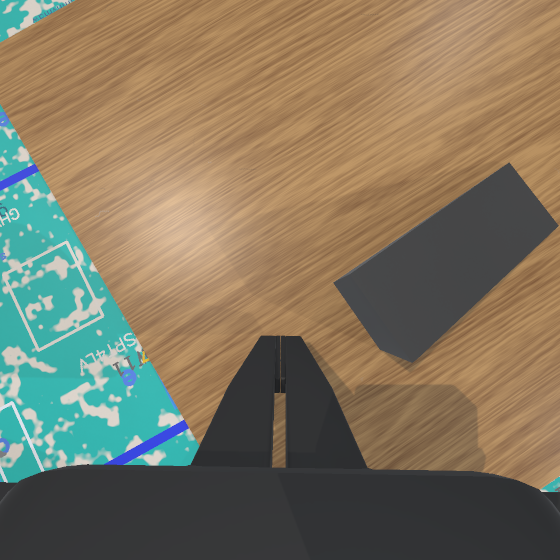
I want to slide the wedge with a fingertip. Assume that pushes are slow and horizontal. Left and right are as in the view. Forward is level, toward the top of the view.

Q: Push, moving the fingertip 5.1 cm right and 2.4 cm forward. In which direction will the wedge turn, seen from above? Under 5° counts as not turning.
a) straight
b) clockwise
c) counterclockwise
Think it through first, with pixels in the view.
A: The push goes from (280, 342) to (392, 289).
In the view, it goes mostly right.
The center of mass is at (431, 268).
The push's line passes through the center of mass.
Pushing right, through the center of mass, slides it with almost no turn.
Answer: a
